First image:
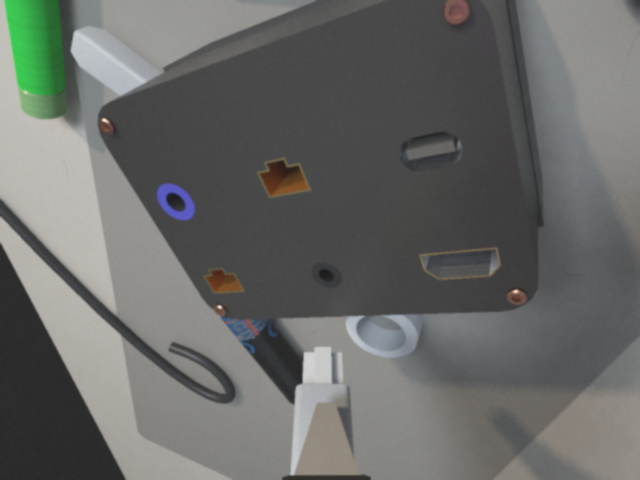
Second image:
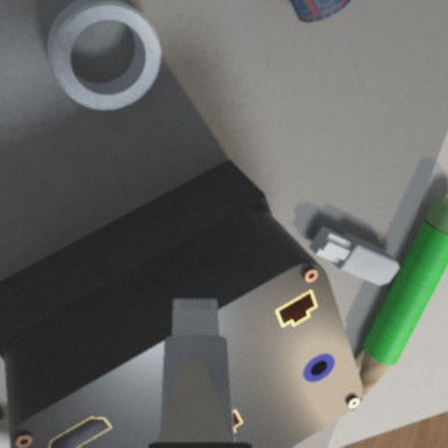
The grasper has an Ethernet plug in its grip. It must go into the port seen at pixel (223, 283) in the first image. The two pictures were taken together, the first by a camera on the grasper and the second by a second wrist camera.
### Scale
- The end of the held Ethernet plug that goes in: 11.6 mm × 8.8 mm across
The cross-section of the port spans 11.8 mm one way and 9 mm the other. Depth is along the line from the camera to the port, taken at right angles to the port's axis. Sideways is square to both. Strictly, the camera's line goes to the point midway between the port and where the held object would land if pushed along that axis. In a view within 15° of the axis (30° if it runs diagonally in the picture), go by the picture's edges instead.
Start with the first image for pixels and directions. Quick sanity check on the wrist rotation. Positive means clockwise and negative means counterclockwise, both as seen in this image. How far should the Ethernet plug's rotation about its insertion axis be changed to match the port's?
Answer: -20°
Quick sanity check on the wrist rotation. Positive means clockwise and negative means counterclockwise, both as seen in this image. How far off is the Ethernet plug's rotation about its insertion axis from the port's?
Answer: 20°
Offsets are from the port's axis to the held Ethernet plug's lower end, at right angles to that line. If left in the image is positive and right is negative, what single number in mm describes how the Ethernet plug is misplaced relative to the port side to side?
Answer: -39.4 mm
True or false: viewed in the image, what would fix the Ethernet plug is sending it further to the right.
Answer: False
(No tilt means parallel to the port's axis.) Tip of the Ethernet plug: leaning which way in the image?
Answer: Left
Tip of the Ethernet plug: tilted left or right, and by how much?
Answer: Left by 15°
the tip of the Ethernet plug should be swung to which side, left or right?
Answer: right
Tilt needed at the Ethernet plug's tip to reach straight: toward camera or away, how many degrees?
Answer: Toward, 14°
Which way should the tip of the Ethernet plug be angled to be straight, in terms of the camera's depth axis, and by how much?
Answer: Toward the camera, 14°
